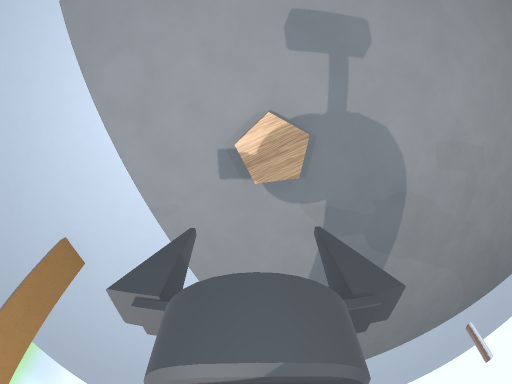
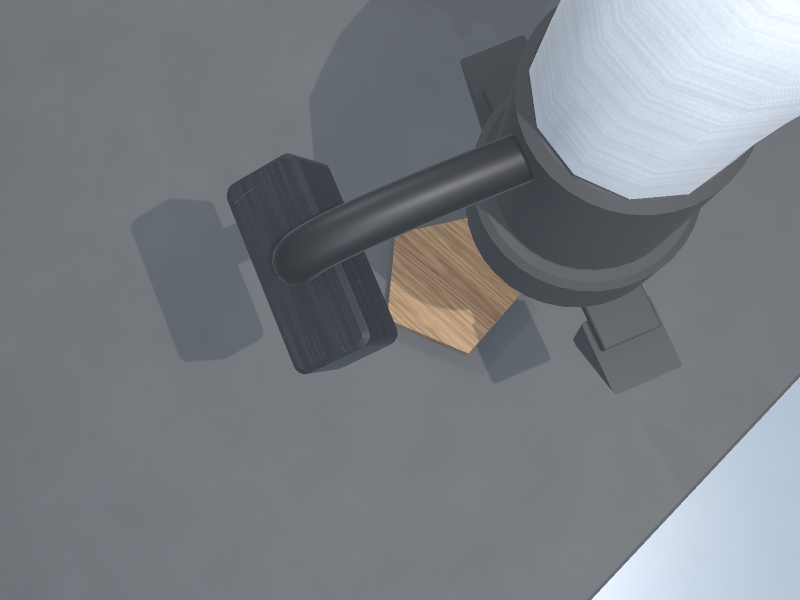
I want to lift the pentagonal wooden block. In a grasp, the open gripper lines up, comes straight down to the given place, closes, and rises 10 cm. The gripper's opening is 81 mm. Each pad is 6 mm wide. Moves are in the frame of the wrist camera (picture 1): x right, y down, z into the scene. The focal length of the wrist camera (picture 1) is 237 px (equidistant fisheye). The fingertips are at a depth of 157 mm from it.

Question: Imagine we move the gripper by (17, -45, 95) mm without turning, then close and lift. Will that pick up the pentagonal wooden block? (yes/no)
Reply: yes

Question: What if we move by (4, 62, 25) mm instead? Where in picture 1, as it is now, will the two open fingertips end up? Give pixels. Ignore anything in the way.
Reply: (211, 298) and (308, 296)

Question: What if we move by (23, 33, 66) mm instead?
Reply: (237, 253) and (319, 251)
